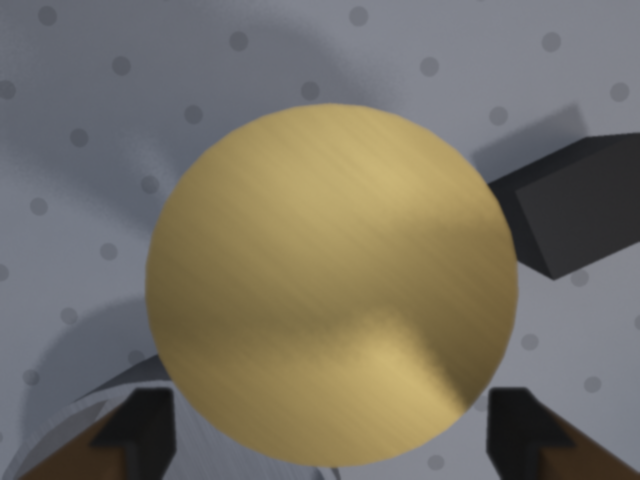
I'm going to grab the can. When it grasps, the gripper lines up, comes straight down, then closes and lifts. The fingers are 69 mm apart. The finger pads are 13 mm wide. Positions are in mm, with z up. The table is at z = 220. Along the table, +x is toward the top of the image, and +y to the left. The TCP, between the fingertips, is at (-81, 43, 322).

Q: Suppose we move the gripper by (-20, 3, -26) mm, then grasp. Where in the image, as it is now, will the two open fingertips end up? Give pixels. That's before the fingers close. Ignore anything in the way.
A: (194, 442) and (442, 443)

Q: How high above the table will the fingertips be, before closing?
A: 77 mm

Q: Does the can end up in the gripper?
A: No
